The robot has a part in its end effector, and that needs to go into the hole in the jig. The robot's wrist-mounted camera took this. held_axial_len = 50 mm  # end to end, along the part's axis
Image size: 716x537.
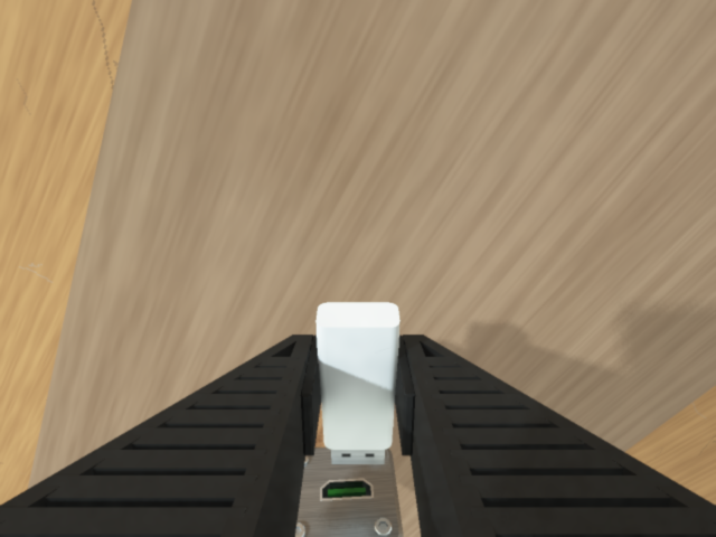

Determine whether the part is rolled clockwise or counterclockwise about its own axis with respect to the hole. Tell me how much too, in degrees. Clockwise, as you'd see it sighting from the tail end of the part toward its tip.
Clockwise, 3°

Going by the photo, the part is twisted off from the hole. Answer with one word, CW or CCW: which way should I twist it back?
CCW

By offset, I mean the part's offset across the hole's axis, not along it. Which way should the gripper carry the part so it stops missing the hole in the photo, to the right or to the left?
It should carry it to the left.

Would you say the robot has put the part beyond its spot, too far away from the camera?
No

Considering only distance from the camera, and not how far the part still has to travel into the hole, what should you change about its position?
Move it farther from the camera
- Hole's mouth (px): (346, 489)
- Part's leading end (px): (358, 457)
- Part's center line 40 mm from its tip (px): (357, 349)
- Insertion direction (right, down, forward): [0.00, 0.83, 0.55]
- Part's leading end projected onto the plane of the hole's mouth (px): (358, 491)
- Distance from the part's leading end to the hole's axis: 3 mm
